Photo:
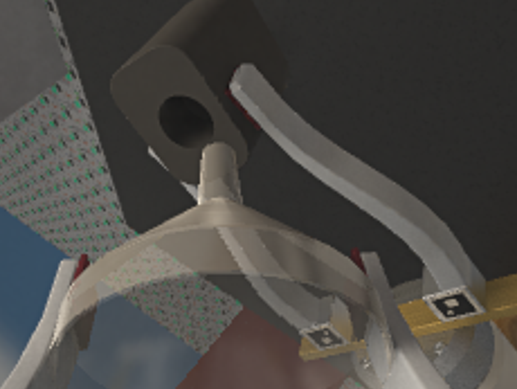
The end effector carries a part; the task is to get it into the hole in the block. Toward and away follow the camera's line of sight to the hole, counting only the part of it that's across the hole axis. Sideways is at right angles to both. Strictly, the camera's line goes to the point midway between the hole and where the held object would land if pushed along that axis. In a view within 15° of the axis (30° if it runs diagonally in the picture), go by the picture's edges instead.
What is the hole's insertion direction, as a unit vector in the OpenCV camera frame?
[0.29, -0.68, 0.67]

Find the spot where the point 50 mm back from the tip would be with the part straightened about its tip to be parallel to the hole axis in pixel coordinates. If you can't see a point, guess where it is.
(144, 282)

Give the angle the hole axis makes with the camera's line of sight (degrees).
38 degrees

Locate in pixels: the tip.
(218, 156)

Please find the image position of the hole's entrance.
(186, 123)

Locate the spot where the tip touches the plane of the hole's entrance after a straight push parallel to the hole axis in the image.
(229, 138)

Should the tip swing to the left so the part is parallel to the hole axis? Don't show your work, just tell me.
no

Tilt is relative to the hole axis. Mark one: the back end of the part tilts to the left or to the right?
right
